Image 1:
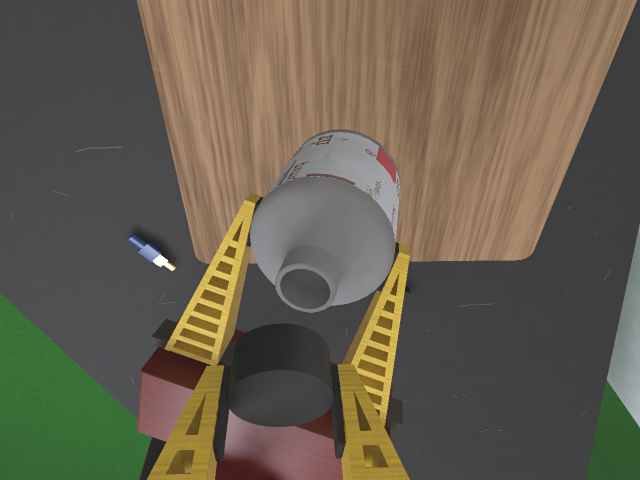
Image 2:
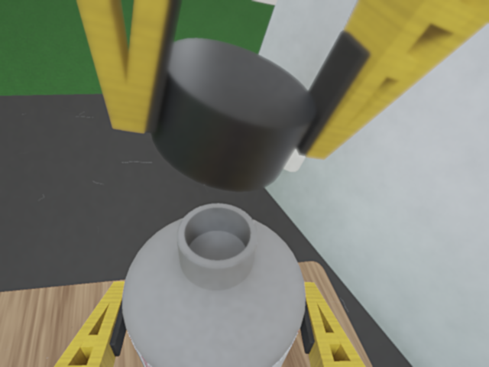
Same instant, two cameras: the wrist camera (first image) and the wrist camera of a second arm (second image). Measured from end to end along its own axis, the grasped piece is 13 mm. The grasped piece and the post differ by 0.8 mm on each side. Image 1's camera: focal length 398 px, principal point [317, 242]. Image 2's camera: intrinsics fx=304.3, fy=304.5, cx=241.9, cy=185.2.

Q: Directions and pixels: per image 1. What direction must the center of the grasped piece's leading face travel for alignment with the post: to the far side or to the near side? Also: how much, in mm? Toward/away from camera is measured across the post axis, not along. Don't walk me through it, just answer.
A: 0.2 mm to the far side
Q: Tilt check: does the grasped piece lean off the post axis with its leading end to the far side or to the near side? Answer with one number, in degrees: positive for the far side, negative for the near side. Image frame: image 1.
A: -1
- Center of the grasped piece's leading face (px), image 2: [220, 142]
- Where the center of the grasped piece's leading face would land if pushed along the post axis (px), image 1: [305, 289]
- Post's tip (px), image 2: [217, 231]
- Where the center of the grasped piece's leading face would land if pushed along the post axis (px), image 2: [217, 231]
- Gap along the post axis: 25.6 mm
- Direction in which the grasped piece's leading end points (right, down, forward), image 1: [-0.06, -0.63, 0.78]
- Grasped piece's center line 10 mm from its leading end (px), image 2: [238, 93]
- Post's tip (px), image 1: [304, 289]
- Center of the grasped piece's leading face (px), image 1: [281, 353]
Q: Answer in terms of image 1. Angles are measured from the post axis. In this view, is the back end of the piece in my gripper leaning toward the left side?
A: No
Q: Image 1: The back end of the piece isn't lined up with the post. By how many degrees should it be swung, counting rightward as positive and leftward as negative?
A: -16°
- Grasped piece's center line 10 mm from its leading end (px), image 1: [281, 390]
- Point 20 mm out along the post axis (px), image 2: [219, 166]
